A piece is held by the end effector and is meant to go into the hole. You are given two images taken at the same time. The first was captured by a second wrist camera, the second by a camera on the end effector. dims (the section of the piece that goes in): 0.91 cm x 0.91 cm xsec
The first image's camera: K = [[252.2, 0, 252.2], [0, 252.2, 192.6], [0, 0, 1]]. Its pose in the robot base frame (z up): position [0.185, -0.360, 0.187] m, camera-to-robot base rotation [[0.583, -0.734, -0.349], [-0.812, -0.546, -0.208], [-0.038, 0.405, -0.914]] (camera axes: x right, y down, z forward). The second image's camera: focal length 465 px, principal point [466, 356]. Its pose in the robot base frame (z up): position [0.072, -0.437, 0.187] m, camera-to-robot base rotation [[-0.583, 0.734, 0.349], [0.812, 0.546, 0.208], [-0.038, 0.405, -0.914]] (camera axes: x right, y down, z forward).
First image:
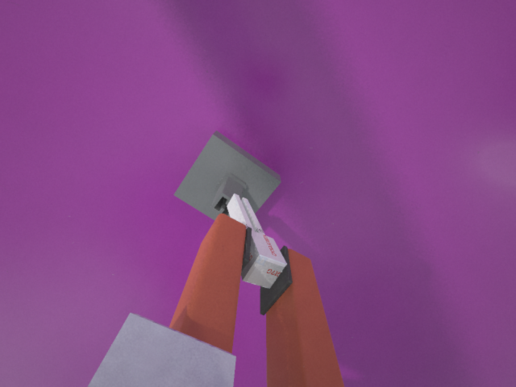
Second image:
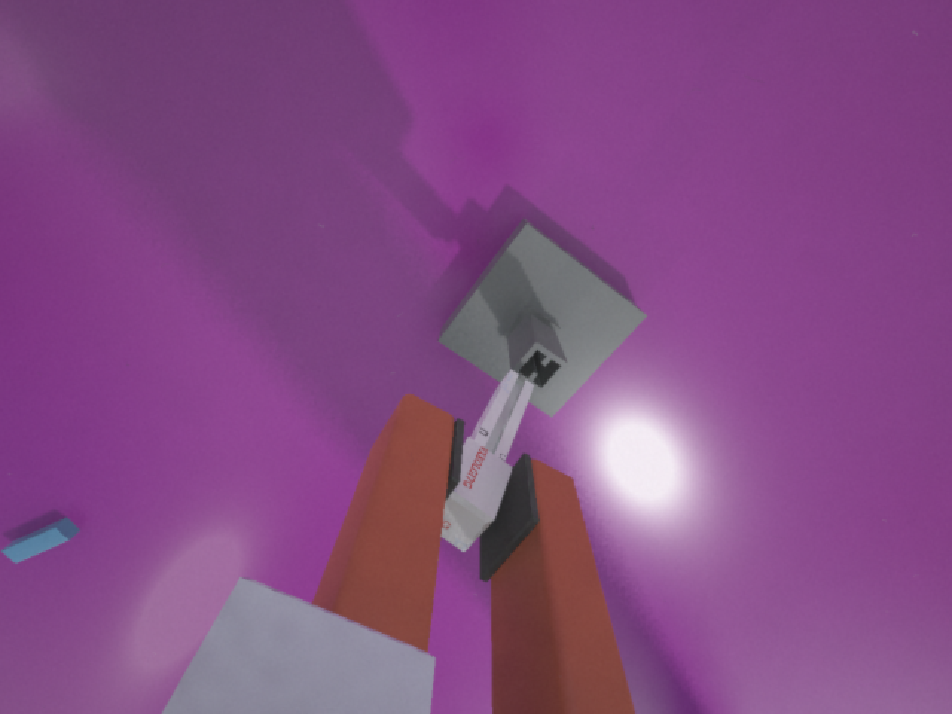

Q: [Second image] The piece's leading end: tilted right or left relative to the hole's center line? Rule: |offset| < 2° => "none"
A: Right
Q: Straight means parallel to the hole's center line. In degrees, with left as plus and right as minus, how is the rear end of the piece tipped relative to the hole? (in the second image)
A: +15°
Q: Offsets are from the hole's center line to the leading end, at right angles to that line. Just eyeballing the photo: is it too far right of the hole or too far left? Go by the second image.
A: It's too far left.
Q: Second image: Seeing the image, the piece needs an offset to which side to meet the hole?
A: The right
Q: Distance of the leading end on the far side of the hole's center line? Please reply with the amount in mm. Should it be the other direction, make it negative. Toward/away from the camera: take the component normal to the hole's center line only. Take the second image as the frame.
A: 3
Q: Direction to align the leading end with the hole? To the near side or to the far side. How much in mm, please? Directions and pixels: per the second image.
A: 3 mm to the near side
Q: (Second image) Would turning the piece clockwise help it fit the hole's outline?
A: Yes.
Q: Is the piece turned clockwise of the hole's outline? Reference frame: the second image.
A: No.
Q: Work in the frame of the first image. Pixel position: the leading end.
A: [237, 202]
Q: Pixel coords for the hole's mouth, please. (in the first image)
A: [224, 206]
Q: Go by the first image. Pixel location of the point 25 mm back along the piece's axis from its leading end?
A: [245, 223]
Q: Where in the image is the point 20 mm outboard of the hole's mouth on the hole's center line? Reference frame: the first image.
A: [219, 223]
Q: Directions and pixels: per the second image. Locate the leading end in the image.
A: [515, 386]
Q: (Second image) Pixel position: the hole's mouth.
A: [539, 369]
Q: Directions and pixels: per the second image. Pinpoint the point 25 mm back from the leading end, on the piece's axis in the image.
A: [496, 426]
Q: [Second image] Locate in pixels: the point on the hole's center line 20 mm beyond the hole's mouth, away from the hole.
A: [546, 398]
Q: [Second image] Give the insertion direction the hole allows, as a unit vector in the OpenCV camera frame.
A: [0.04, -0.40, 0.91]
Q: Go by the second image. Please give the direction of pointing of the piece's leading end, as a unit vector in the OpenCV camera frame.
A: [0.30, -0.39, 0.87]
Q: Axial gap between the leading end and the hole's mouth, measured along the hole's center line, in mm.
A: 3 mm
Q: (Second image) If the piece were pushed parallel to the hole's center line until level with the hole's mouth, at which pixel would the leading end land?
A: [514, 381]
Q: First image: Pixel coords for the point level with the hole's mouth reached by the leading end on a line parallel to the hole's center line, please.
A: [237, 199]
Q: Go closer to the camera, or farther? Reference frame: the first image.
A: Farther.
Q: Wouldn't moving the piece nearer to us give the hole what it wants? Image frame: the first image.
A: No
